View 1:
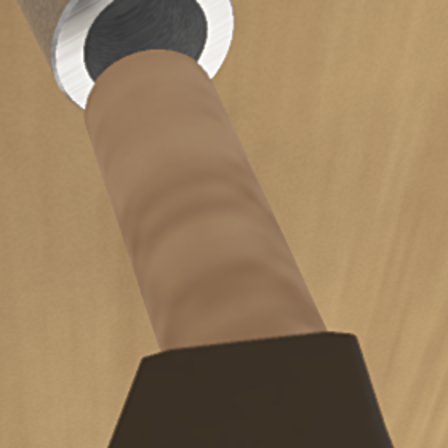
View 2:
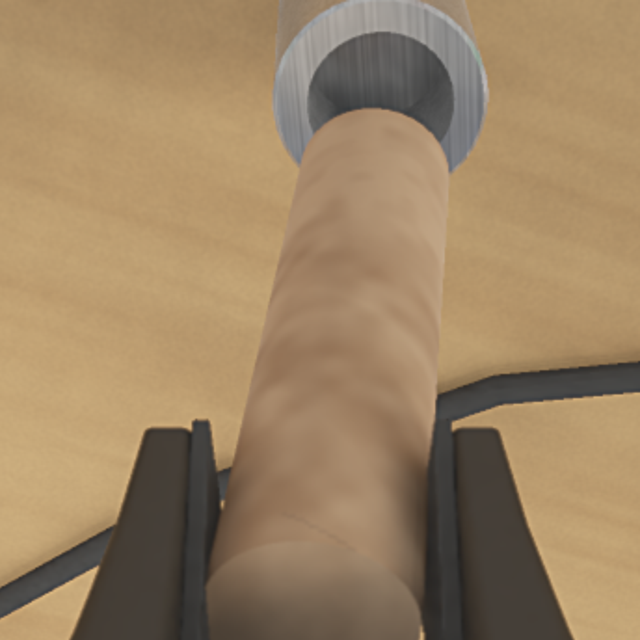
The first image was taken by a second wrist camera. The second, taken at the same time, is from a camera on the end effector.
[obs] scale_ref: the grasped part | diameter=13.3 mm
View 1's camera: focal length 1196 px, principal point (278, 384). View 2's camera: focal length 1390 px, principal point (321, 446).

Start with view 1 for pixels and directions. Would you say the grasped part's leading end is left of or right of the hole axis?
left
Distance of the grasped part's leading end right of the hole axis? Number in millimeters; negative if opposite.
-3
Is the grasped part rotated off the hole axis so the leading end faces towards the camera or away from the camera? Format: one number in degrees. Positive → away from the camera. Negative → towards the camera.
7
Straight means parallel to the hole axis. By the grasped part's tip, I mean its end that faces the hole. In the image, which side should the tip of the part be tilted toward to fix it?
Left
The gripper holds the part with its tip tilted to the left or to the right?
The tip is tilted to the right.
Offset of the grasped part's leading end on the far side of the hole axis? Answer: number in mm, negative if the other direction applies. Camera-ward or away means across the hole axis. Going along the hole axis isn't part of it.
-1
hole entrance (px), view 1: (146, 44)
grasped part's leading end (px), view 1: (150, 108)
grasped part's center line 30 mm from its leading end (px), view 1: (234, 319)
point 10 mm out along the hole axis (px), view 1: (181, 103)
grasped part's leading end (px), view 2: (374, 177)
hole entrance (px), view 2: (380, 104)
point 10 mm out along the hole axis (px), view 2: (385, 147)
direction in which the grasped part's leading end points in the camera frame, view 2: [0.10, -0.64, 0.76]
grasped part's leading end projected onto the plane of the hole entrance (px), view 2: (370, 134)
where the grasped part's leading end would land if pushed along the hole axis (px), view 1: (118, 50)
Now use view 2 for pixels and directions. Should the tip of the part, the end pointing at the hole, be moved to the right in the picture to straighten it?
No
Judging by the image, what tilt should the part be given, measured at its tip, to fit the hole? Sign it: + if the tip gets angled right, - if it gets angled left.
-7°
